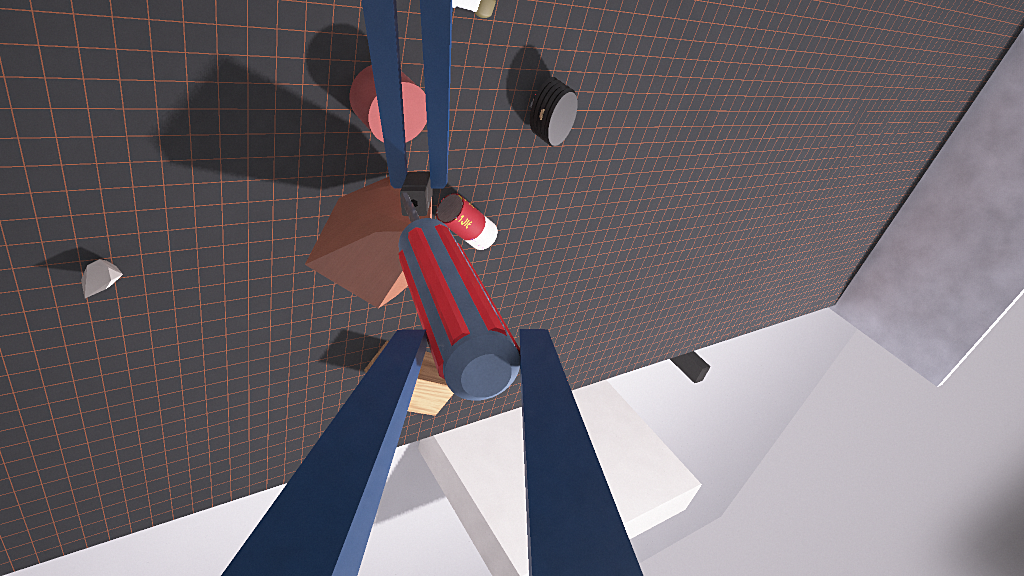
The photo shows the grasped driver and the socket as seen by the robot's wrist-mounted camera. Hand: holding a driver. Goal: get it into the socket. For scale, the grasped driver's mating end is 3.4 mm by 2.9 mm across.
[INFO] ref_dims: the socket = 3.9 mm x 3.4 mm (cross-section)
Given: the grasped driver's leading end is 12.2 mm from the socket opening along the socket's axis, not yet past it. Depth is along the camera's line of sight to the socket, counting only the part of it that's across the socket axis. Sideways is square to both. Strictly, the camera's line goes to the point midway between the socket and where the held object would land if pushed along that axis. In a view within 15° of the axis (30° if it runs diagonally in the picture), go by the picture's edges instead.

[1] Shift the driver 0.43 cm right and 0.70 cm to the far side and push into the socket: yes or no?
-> No. Swing the driver's back end 15° left and 8° to the far side, pivoting on its leading end. Roll it 23° clockwise, as seen from its back end. Then make that move, and slide it straight in.

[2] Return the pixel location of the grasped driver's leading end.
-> [404, 196]

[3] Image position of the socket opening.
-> [413, 203]

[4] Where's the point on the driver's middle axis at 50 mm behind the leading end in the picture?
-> [428, 248]

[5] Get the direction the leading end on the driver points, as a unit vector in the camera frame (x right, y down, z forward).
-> [-0.30, -0.45, 0.84]

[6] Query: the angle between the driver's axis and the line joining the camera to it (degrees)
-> 21°

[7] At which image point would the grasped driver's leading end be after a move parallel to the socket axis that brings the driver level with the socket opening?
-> [408, 184]
